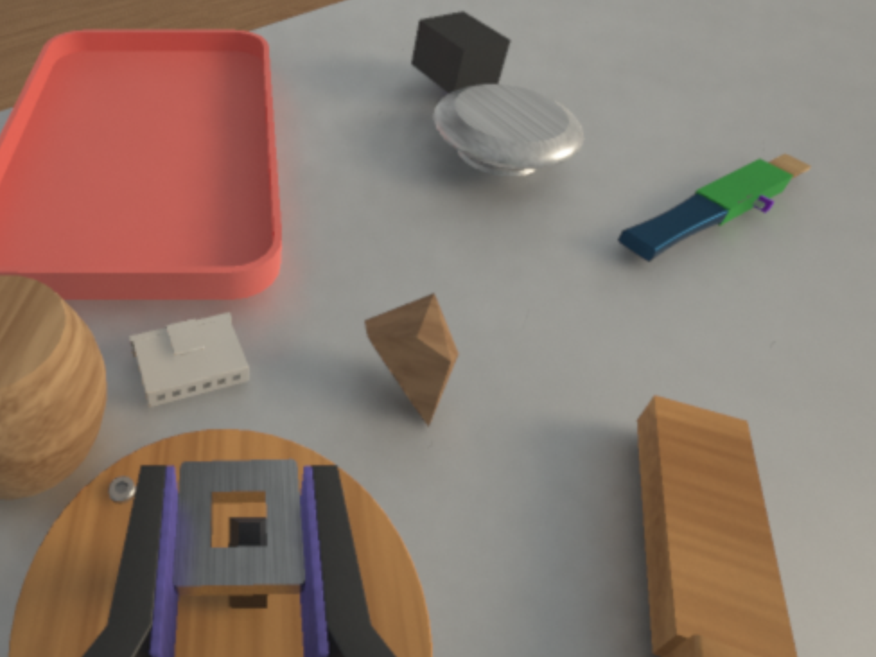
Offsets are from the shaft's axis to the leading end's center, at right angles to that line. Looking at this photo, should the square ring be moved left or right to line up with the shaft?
It should be moved right.
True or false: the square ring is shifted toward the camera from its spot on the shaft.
True
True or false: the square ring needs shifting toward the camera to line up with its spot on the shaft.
False
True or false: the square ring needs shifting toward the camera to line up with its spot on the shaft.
False
